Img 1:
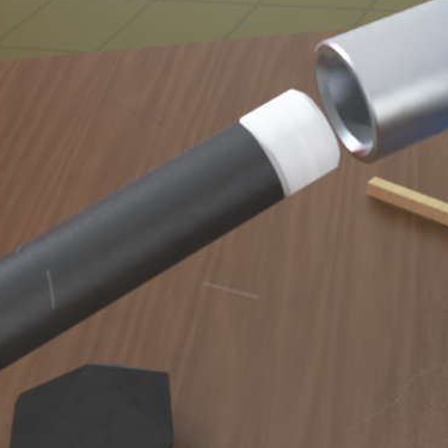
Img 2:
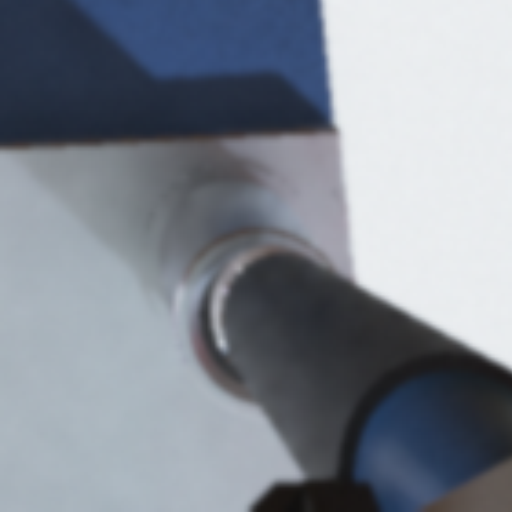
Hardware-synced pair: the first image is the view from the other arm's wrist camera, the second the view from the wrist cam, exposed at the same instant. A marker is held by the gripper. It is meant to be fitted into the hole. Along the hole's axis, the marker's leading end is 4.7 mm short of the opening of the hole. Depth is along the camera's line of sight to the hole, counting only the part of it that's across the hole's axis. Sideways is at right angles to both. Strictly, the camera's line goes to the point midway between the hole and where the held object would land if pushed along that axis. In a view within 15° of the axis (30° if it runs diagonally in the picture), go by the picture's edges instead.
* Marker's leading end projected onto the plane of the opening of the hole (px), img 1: x=343, y=115
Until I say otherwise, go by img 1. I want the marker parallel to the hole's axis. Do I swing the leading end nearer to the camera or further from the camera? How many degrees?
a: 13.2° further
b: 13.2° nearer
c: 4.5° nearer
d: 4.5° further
d
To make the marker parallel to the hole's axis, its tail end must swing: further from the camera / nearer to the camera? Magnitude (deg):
4.5° nearer
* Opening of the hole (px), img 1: x=343, y=104
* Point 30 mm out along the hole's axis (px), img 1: x=169, y=175
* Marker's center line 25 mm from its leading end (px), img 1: x=182, y=206
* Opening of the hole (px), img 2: x=264, y=323
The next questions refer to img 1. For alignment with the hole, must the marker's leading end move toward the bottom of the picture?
No
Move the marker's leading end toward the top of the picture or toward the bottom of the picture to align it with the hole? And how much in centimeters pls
0.16 cm up
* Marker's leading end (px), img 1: x=318, y=126
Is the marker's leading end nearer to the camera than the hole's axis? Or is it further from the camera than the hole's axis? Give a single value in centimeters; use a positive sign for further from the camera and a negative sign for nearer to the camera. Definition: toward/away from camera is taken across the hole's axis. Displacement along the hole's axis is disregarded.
0.19
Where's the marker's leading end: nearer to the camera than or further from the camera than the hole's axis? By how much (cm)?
0.19 cm further
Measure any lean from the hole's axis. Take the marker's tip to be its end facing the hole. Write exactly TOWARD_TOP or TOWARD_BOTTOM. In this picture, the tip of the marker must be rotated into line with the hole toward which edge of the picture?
TOWARD_BOTTOM
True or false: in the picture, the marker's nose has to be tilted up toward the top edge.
False
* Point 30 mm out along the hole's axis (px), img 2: x=310, y=420
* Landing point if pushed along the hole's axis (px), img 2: x=269, y=301
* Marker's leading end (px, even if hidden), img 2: x=275, y=313
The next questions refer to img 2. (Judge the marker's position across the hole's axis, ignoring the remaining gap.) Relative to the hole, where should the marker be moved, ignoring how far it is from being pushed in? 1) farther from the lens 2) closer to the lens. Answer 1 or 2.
1
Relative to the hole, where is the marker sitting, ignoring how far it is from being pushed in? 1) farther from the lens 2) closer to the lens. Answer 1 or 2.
2
